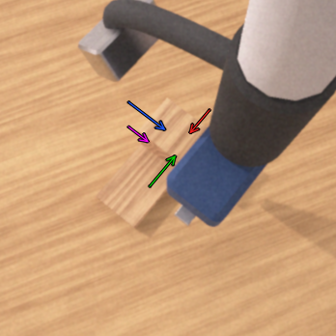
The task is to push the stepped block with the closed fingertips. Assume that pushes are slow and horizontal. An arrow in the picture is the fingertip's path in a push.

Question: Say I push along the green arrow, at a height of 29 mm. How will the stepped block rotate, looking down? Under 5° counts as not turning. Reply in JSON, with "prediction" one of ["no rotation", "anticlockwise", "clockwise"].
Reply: {"prediction": "anticlockwise"}
